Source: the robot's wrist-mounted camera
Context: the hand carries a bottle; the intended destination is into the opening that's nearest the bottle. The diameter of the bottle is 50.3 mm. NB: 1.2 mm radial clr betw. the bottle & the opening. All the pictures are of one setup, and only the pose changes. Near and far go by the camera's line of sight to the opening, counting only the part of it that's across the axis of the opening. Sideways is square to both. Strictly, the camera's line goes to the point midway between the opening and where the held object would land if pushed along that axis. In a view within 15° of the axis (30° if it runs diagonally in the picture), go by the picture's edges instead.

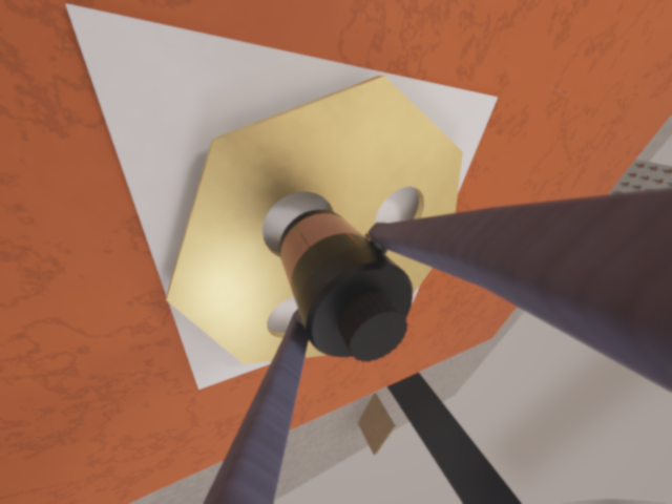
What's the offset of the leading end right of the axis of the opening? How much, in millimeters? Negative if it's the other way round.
1.4
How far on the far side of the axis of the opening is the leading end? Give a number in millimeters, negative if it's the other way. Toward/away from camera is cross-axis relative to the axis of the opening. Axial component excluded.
6.8
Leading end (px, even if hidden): (316, 244)
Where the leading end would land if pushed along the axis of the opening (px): (307, 233)

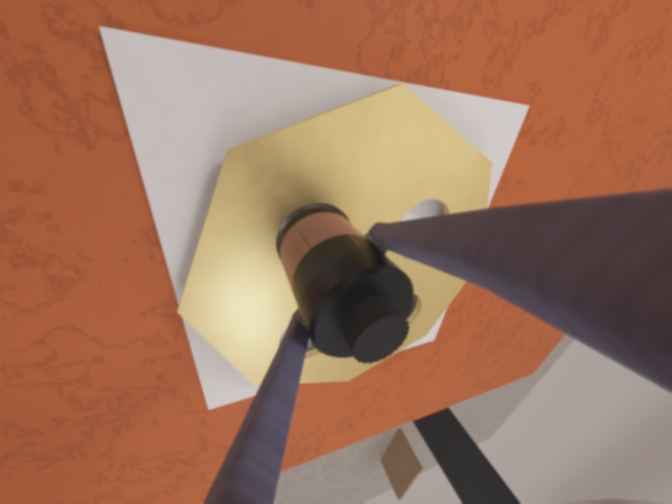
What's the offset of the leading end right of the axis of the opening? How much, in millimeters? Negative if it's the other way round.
-1.1
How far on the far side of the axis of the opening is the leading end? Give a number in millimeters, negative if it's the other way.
0.3
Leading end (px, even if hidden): (315, 242)
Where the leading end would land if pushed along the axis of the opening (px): (315, 242)

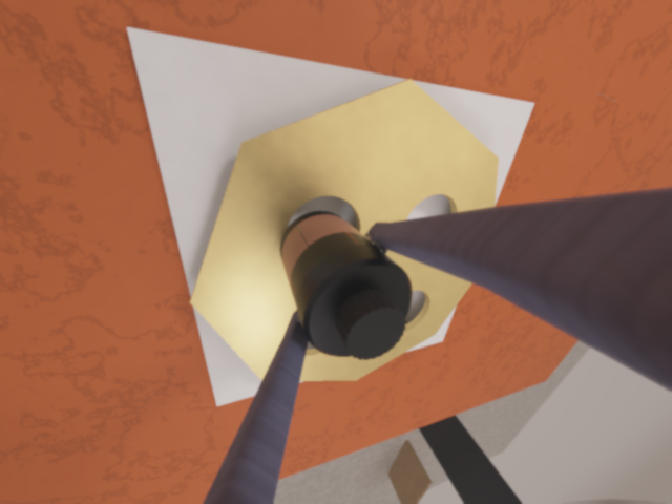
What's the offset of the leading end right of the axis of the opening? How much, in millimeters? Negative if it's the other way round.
-9.0
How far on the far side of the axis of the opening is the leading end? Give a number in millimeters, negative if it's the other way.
2.3
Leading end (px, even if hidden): (317, 246)
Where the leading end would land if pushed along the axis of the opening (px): (316, 244)

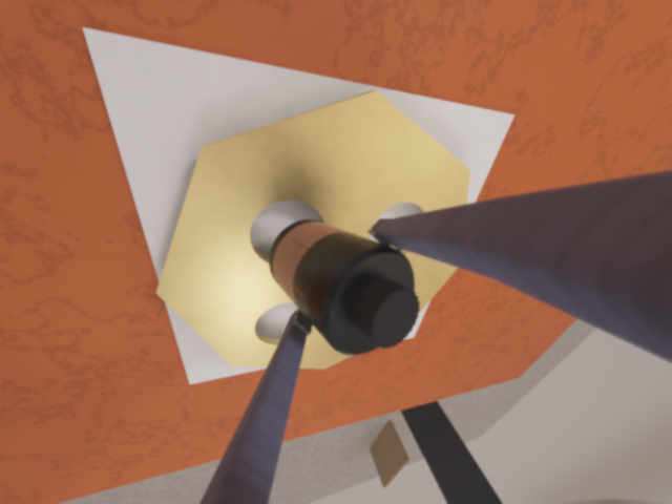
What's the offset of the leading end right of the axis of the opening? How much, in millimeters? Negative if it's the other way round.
5.0
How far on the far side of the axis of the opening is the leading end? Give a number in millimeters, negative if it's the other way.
8.1
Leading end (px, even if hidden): (305, 256)
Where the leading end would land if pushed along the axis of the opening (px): (299, 242)

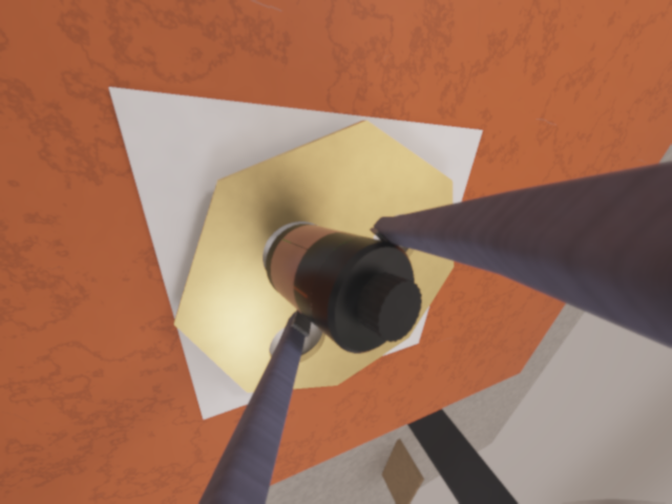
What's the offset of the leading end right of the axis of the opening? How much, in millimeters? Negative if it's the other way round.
-0.6
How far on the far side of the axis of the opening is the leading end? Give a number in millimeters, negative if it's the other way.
-7.1
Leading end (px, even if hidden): (301, 261)
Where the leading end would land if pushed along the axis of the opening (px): (293, 248)

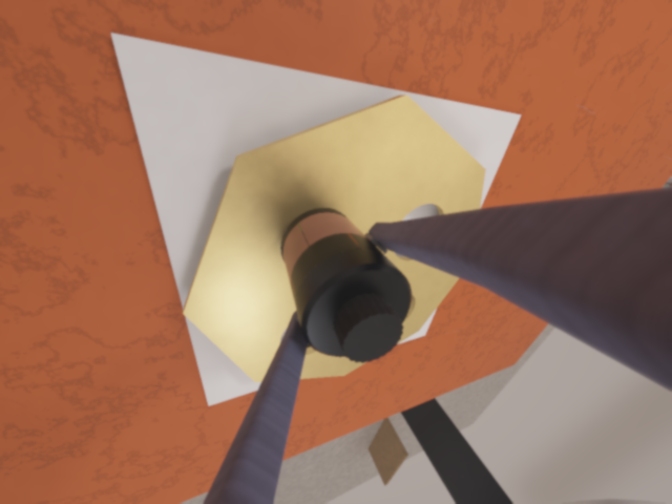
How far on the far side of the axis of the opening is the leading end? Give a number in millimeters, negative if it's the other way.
-2.5
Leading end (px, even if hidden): (319, 243)
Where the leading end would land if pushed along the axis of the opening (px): (317, 241)

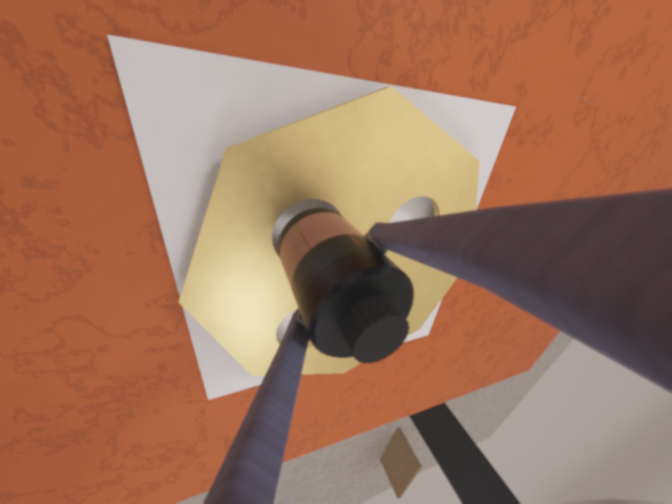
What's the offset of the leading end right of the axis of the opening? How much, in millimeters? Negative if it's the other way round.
0.0
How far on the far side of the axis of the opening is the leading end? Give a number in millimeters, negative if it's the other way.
0.0
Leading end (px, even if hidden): (315, 242)
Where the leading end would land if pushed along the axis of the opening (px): (310, 235)

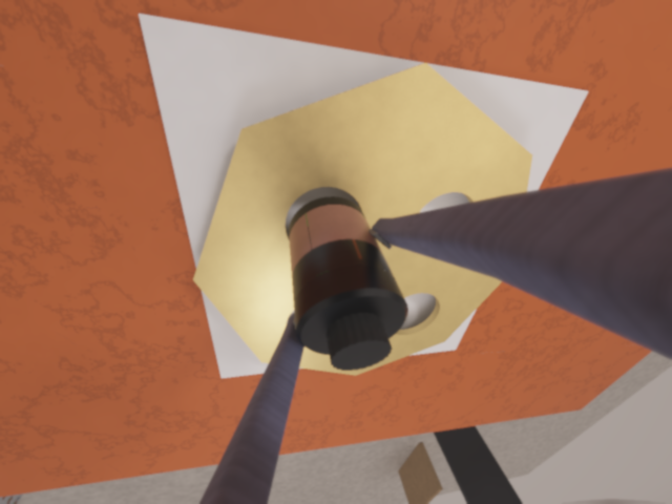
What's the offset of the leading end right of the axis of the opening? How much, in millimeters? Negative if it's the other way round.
0.5
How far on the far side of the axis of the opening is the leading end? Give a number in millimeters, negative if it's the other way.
0.5
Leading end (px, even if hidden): (327, 229)
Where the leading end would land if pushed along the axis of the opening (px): (326, 226)
